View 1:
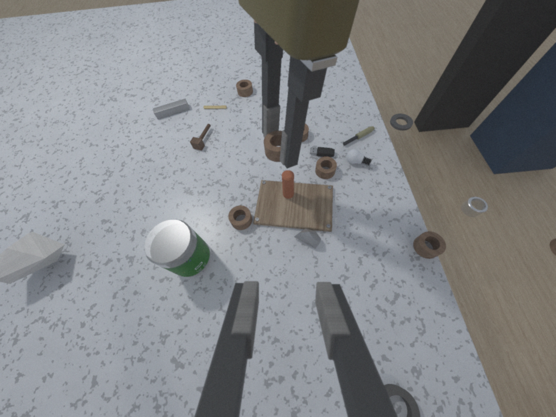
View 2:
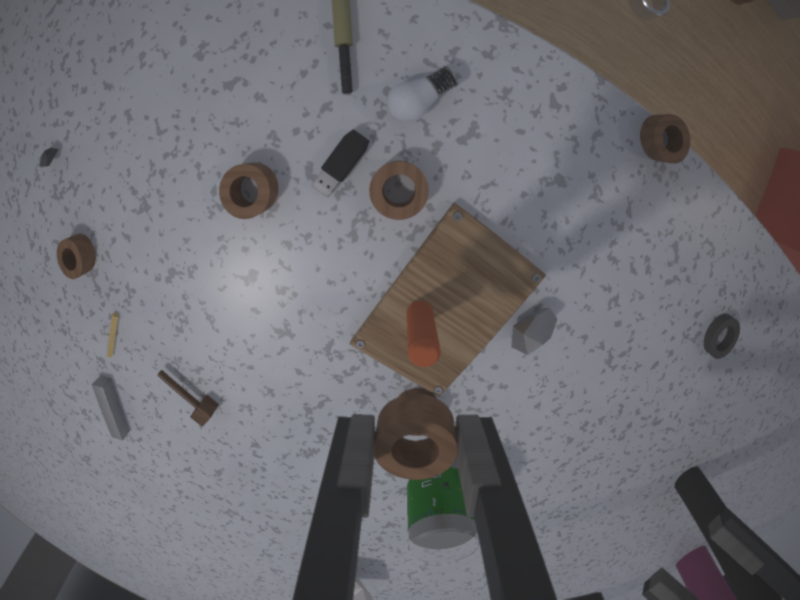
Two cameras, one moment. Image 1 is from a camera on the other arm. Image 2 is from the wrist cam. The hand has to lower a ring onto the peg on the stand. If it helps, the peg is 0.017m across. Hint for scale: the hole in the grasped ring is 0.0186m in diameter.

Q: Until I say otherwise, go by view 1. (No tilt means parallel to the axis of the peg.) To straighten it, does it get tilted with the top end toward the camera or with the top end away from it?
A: Top toward

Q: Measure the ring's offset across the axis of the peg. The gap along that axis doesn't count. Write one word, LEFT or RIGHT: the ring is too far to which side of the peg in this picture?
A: LEFT

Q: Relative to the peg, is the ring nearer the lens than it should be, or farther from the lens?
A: Farther

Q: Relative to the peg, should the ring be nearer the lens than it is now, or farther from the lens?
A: Nearer
